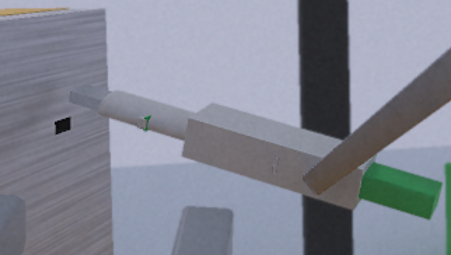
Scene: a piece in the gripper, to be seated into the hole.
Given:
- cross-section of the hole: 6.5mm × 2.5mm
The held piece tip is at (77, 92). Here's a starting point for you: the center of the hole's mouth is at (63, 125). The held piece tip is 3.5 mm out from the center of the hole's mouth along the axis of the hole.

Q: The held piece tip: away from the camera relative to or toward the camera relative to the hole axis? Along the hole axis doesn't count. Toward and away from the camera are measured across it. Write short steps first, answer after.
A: Tip at (77, 92), hole at (63, 125)
Gap along the axis ≈ 3.5 mm
Pushed straight in, it lands at (60, 92)
Its miss has a component of 3.6 px toward the camera
Scale that way ≈ 2.43 px/mm
Offset = 3.6 / 2.43 = 1.5 mm
=> toward

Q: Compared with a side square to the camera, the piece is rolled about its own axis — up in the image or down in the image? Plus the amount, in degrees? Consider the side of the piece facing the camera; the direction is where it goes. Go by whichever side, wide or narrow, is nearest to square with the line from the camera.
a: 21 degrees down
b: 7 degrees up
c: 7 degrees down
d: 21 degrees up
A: a
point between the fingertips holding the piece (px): (319, 176)
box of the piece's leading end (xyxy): [68, 83, 85, 101]
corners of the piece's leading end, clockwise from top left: (70, 90), (85, 83), (84, 94), (68, 101)
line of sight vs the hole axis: 63 degrees
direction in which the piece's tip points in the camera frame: [-0.92, -0.24, 0.30]
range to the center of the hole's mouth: 19.8 cm
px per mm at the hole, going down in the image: 5.3
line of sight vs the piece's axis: 65 degrees
